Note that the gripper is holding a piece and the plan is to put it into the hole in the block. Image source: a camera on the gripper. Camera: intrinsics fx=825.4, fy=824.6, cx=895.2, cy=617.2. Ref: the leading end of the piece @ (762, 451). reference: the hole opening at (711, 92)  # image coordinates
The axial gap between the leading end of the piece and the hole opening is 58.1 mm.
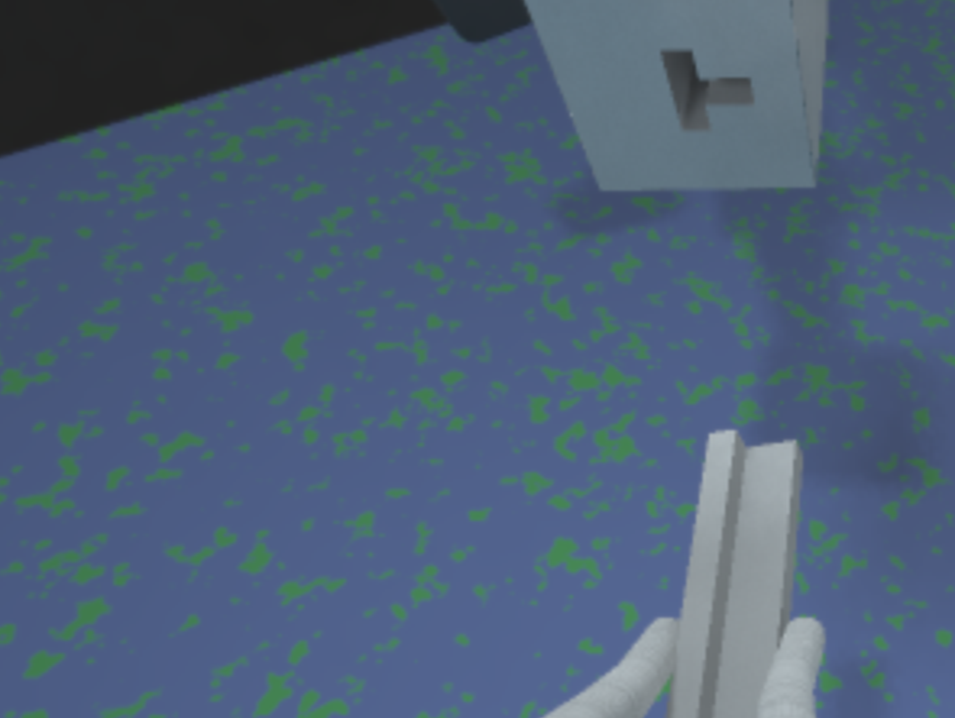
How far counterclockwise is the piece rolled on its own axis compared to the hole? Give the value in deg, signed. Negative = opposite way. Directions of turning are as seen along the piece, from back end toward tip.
12
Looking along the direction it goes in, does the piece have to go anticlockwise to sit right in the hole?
No
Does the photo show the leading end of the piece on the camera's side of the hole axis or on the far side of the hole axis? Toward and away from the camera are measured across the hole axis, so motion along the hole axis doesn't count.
far side
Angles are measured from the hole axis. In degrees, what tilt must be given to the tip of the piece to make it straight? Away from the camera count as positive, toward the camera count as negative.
-5°
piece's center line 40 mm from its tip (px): (739, 655)
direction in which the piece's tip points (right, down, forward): [0.01, -0.87, 0.49]
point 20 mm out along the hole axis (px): (700, 171)
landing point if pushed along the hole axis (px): (783, 212)
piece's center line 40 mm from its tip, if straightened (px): (743, 666)
